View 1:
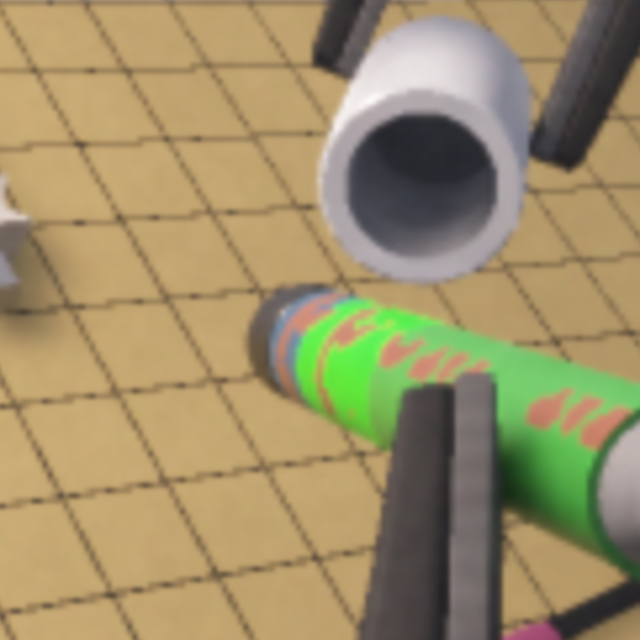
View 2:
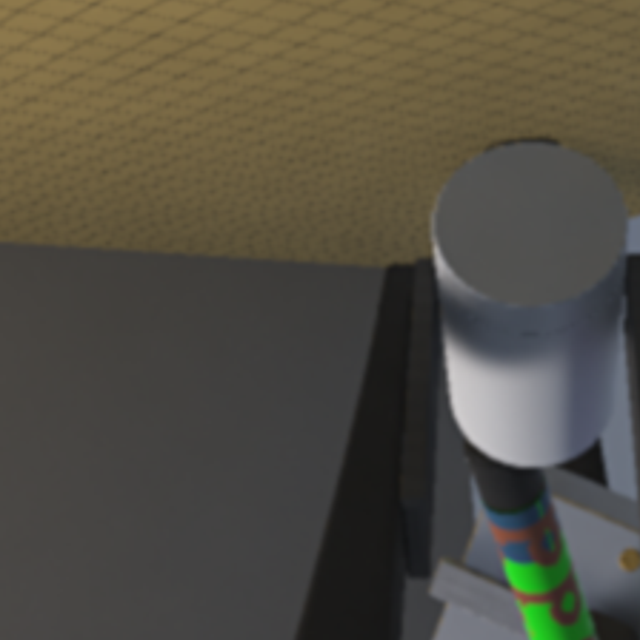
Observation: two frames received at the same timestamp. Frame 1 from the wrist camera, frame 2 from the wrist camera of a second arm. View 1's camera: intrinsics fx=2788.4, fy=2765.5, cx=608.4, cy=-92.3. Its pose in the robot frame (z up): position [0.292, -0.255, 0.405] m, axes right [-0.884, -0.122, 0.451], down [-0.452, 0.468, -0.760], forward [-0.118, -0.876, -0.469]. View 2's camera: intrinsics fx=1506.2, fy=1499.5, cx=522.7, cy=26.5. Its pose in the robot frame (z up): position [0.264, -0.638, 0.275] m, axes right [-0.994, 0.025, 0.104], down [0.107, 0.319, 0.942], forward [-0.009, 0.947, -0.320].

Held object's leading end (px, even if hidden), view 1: [301, 340]
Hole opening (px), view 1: [421, 186]
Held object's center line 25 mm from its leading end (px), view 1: [373, 369]
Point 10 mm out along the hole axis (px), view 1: [415, 213]
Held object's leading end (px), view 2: [495, 435]
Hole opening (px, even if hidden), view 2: [533, 389]
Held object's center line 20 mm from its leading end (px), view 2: [528, 533]
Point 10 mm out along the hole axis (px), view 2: [534, 428]
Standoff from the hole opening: 29.7 mm
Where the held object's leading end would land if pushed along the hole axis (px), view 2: [488, 326]
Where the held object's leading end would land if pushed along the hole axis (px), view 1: [334, 245]
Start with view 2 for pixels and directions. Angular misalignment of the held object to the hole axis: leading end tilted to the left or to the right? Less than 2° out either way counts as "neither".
Left
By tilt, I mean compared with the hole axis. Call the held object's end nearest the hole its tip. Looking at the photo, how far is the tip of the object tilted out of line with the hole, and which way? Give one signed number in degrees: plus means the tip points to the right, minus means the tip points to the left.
-11°
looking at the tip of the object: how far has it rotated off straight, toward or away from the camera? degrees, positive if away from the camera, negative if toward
+18°
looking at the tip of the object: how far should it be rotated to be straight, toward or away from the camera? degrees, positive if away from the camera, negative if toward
-18°
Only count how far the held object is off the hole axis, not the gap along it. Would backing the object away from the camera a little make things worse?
Yes
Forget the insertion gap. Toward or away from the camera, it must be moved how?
Toward the camera
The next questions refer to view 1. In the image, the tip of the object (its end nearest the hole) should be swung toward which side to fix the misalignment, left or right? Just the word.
right
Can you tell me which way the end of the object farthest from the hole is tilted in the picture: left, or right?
Right
